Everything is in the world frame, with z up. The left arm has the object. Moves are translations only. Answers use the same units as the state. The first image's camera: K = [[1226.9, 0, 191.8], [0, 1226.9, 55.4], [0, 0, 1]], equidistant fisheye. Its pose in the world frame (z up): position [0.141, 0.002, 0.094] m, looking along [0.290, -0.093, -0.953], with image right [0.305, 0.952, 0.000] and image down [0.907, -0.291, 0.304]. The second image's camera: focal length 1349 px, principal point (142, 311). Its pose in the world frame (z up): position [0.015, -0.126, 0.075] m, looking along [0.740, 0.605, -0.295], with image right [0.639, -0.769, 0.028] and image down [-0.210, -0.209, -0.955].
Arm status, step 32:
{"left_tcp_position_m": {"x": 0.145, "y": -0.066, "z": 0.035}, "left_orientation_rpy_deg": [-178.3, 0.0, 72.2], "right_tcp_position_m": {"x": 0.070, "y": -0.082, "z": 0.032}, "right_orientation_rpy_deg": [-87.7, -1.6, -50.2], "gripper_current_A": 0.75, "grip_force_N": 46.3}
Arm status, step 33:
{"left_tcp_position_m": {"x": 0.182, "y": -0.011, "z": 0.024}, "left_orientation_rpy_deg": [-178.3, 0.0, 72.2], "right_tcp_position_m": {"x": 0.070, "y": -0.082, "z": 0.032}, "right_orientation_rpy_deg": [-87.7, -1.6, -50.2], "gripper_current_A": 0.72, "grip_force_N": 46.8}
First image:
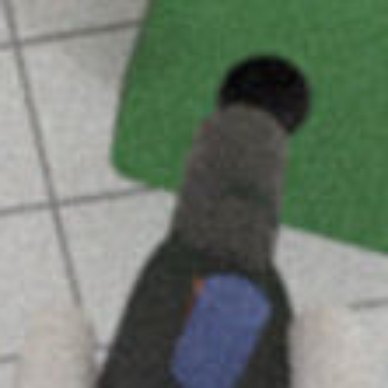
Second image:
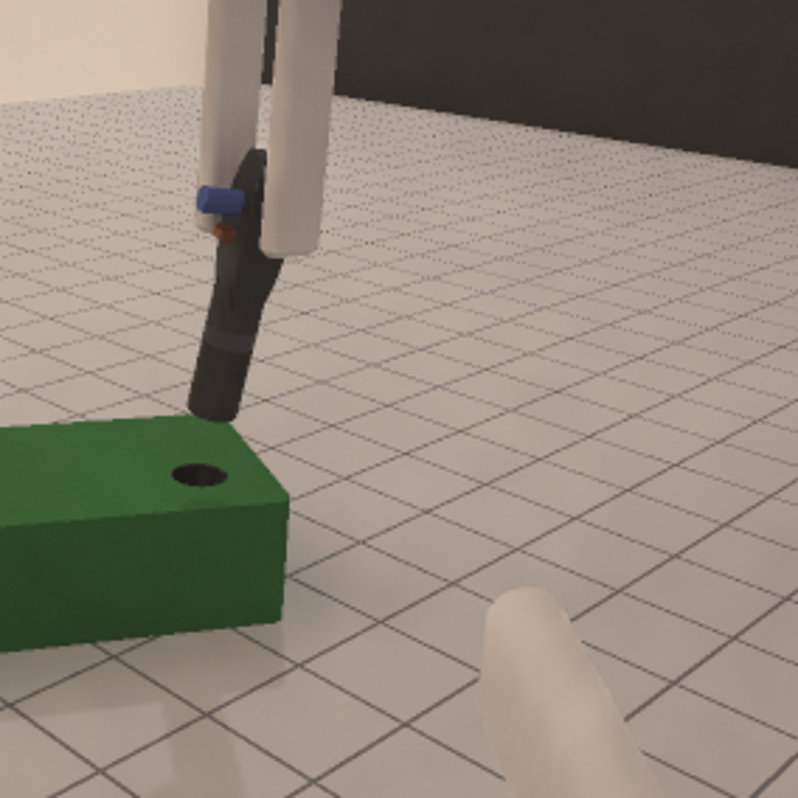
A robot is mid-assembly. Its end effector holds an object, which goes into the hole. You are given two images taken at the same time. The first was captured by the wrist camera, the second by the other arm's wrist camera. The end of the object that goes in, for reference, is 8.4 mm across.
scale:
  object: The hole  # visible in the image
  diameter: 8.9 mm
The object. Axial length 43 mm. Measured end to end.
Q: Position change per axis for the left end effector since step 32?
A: {"x": 0.037, "y": 0.055, "z": -0.011}

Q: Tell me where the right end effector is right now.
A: {"x": 0.070, "y": -0.082, "z": 0.032}

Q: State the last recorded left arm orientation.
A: [-178.3, 0.0, 72.2]
